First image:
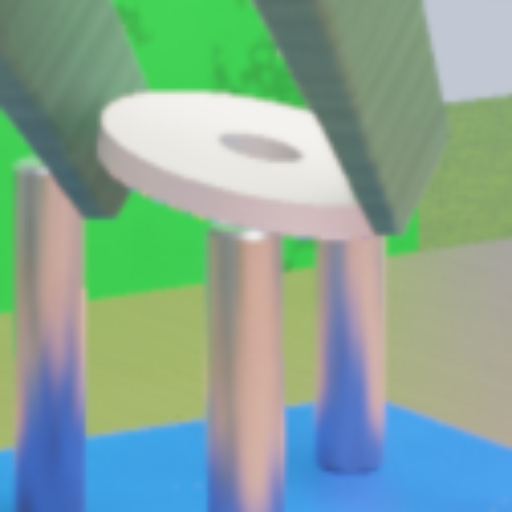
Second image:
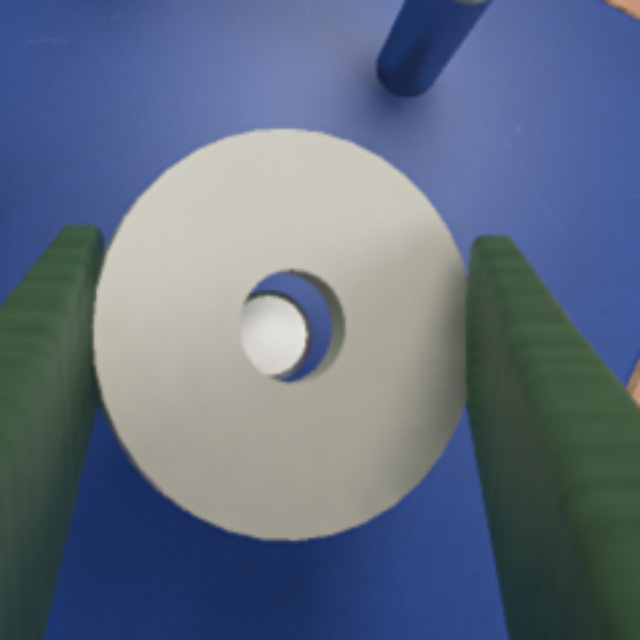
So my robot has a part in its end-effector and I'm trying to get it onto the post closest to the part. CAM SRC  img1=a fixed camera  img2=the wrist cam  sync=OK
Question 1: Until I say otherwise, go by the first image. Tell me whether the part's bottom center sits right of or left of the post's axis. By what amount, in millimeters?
Right, 1.1 mm
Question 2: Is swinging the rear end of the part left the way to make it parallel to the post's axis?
Yes
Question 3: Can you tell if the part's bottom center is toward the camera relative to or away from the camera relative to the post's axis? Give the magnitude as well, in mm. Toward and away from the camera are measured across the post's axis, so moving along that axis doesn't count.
Toward, 0.1 mm
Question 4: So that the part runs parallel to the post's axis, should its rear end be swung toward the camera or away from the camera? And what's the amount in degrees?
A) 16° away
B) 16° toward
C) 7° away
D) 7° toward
C
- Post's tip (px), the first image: x=244, y=225
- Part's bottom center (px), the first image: x=253, y=180
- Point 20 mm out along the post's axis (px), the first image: x=243, y=52
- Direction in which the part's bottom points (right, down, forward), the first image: [-0.18, 0.97, 0.17]
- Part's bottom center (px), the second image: x=281, y=327
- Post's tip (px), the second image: x=267, y=335
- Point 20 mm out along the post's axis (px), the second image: x=278, y=323
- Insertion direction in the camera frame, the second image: [-0.07, 0.28, 0.96]
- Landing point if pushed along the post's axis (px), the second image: x=278, y=330
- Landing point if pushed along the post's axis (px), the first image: x=253, y=225
